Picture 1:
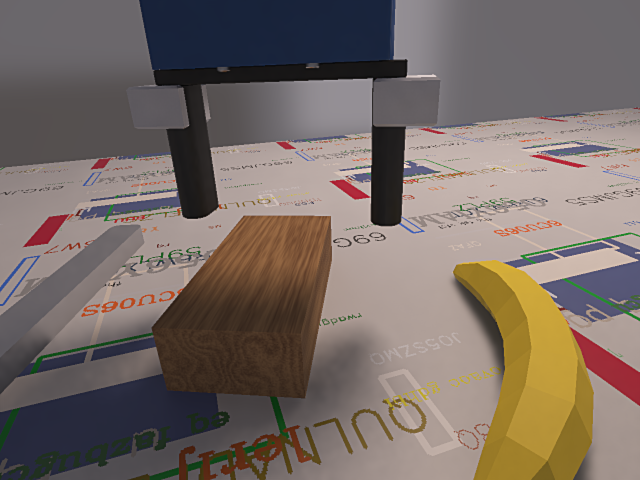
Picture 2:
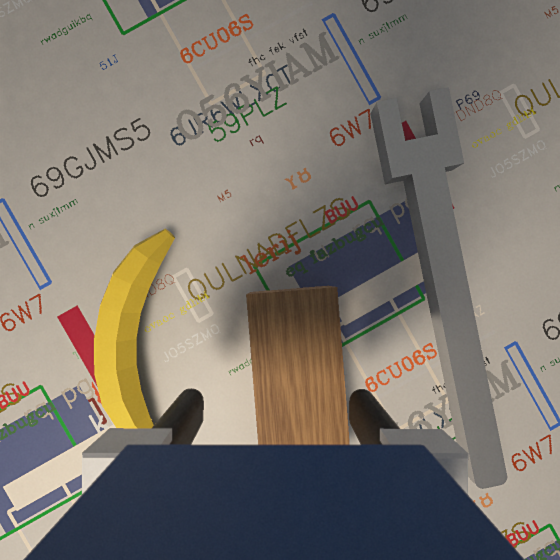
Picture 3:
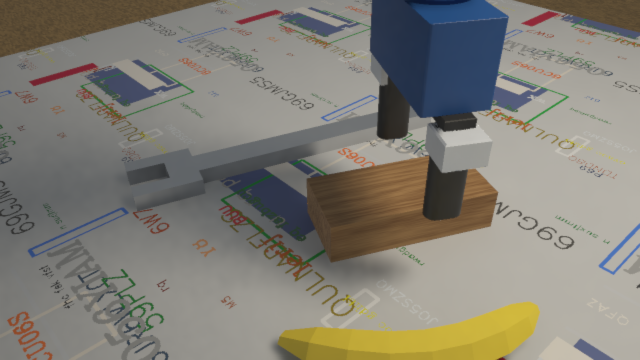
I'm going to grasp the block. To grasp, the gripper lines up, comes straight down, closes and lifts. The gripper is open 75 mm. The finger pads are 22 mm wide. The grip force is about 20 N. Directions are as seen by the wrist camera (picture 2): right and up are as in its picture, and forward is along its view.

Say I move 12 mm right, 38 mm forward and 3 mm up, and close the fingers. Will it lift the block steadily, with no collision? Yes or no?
Yes
